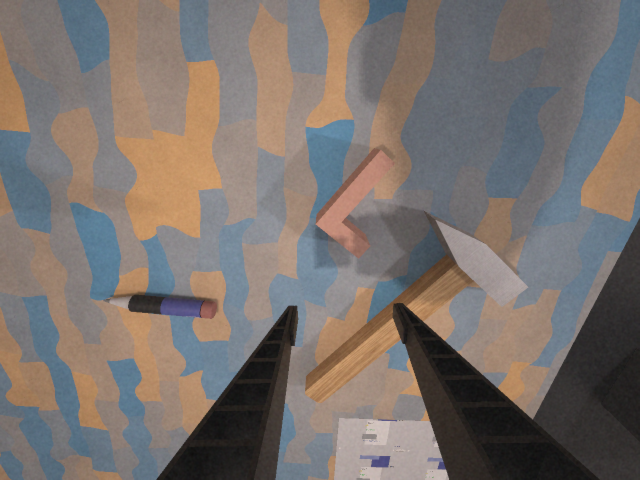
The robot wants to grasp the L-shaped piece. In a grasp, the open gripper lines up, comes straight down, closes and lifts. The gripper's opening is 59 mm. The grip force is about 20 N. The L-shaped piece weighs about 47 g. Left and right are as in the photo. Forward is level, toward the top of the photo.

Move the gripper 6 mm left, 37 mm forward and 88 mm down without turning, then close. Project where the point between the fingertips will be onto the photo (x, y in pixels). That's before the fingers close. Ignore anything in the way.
(332, 215)

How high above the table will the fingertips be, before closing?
20 mm

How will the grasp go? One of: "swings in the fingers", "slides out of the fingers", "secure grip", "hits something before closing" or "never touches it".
secure grip

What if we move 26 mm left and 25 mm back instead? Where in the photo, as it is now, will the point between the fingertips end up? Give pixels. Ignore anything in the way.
(304, 342)

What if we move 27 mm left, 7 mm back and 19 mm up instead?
(300, 341)
